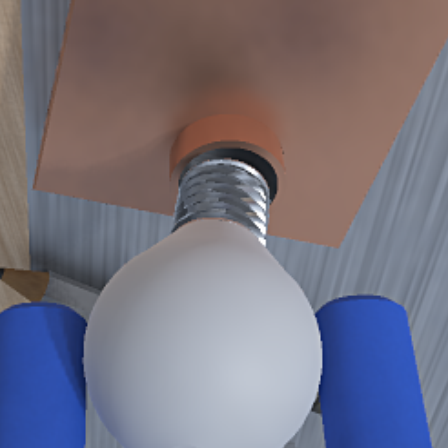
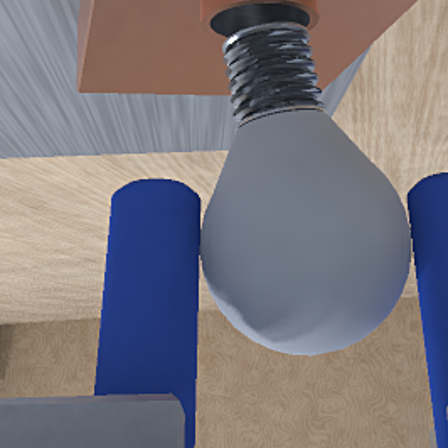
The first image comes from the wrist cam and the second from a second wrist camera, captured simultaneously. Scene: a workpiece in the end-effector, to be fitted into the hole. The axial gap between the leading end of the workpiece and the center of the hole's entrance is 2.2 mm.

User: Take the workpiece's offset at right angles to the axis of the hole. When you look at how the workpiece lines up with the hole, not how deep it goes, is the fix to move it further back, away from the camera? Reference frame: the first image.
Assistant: Yes
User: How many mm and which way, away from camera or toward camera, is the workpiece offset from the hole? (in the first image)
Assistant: 1 mm toward the camera.
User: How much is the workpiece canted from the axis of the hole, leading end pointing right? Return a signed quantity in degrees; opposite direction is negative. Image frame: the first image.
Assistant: +8
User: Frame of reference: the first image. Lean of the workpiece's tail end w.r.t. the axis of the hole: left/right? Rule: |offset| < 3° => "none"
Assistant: Left
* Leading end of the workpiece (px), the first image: (224, 191)
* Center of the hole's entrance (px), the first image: (227, 186)
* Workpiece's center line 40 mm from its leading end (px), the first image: (194, 409)
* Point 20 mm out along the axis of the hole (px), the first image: (234, 280)
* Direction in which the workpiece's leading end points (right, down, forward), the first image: [0.13, -0.64, 0.75]
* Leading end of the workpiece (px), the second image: (264, 38)
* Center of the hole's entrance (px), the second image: (260, 22)
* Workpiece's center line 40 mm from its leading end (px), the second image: (317, 304)
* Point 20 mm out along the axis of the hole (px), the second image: (267, 150)
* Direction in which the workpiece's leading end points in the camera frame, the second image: [-0.19, -0.93, 0.32]
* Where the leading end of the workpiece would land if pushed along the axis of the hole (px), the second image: (264, 24)
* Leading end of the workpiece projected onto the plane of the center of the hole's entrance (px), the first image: (224, 181)
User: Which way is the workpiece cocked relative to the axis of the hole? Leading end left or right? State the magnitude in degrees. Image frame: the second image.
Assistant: Left, 7°
